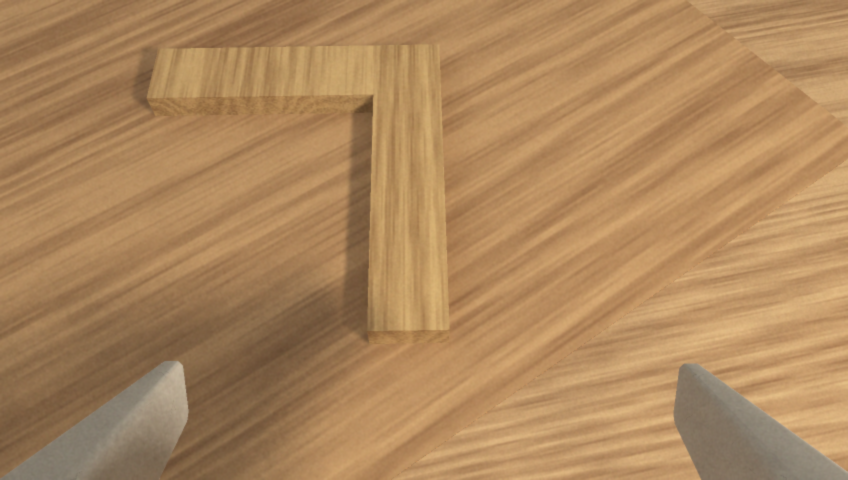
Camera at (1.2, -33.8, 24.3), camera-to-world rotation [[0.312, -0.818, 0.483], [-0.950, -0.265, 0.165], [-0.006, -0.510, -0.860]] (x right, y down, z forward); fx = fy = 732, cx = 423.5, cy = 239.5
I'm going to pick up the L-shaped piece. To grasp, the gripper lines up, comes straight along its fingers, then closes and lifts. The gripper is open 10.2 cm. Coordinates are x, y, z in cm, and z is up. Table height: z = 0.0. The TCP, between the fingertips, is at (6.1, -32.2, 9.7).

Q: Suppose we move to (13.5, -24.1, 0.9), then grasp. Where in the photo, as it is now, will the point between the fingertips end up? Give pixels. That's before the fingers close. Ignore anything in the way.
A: (284, 223)

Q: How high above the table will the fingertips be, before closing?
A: 0.9 cm

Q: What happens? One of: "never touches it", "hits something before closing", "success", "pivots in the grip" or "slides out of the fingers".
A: hits something before closing
